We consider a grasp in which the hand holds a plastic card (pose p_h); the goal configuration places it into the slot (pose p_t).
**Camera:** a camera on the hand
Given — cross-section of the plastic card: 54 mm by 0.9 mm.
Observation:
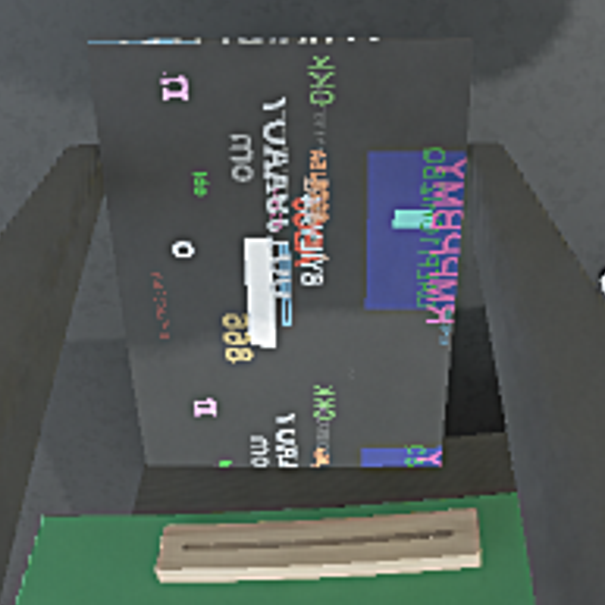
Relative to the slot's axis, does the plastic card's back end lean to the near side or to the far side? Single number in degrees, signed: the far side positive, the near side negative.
-2

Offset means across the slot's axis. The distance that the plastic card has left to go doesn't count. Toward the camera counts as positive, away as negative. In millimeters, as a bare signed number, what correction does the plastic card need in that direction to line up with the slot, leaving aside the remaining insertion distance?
-1.9

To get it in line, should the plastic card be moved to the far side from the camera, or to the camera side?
To the far side from the camera, 1.9 mm.

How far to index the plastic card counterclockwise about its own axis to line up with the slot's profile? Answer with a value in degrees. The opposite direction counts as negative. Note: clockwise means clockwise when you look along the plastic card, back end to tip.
-4

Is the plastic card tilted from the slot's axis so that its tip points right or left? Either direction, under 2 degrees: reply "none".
Left
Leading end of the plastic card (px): (292, 465)
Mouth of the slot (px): (315, 542)
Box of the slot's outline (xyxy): [185, 529, 450, 550]
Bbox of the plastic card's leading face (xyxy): [154, 462, 432, 465]
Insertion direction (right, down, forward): [0.17, 0.87, 0.47]
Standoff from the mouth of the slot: 25.8 mm
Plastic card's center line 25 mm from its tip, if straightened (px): (265, 368)
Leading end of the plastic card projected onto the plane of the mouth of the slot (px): (317, 549)
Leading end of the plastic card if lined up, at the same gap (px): (290, 458)
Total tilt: 9 degrees
